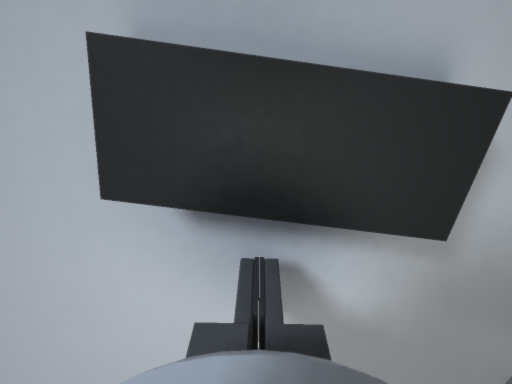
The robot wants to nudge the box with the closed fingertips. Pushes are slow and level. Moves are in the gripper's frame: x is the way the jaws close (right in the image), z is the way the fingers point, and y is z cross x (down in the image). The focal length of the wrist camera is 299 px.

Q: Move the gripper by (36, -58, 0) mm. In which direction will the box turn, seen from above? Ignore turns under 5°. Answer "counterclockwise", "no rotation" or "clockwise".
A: counterclockwise
